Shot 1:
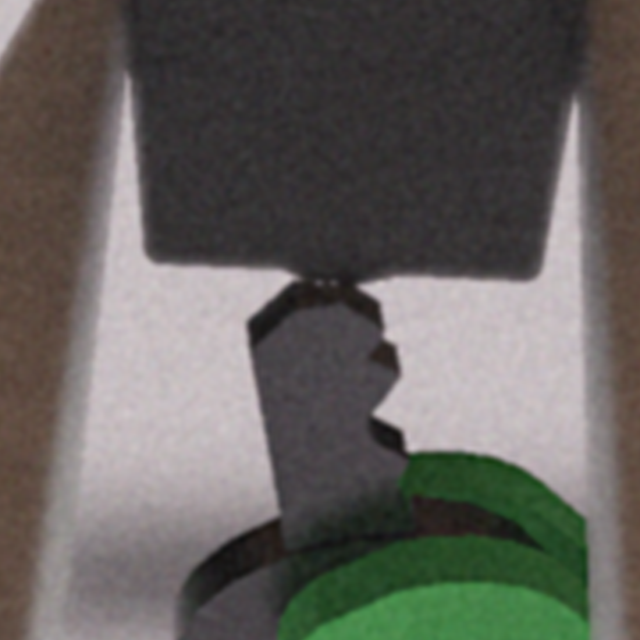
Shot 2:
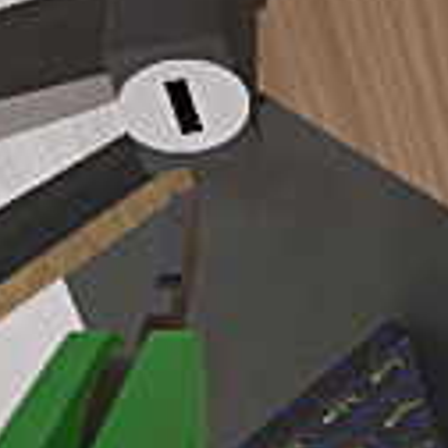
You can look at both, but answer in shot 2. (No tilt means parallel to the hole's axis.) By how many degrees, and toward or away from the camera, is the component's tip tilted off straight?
5 degrees, away from the camera.
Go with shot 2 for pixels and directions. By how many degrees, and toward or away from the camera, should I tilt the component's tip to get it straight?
5 degrees, toward the camera.
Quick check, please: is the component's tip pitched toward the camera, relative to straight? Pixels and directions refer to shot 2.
No
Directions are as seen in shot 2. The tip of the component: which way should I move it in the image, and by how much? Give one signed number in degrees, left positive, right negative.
7°
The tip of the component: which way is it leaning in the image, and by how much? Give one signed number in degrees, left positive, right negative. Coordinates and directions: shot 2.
-7°
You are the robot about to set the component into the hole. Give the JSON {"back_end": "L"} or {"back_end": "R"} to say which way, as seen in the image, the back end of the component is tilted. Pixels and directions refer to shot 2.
{"back_end": "L"}
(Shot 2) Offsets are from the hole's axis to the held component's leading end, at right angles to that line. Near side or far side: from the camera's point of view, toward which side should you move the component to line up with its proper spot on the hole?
Near side
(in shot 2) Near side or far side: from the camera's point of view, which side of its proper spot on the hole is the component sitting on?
Far side
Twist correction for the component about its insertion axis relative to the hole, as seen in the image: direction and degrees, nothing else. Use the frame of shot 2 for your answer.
counterclockwise 9°
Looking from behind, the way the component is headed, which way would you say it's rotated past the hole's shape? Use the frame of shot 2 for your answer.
Clockwise.
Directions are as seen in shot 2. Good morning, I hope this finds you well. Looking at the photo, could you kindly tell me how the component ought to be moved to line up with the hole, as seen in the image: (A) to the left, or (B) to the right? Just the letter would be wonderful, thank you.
A
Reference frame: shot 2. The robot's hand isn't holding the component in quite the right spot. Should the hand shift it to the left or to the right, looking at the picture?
It should shift it to the left.
